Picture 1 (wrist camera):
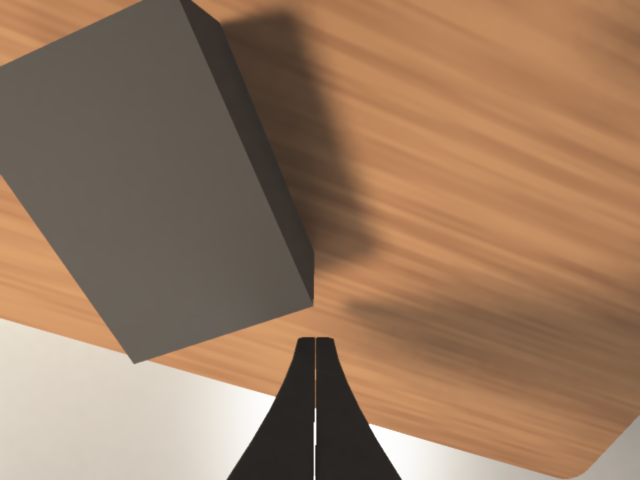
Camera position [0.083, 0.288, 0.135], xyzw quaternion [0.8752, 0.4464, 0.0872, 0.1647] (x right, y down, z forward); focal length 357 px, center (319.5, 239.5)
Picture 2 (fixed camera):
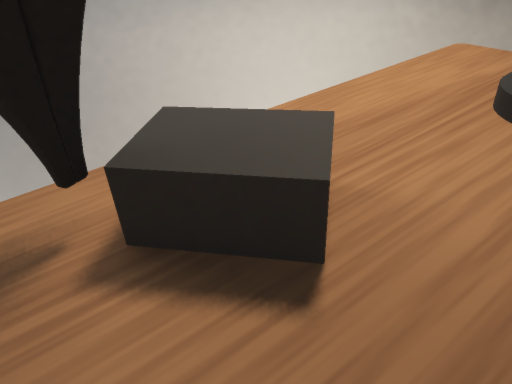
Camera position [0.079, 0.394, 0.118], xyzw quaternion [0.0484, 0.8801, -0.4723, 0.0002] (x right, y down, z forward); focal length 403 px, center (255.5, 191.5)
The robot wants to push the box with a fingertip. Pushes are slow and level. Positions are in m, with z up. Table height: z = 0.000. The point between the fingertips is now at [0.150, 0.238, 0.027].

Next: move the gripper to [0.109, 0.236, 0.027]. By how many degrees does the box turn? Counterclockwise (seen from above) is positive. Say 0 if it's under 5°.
0
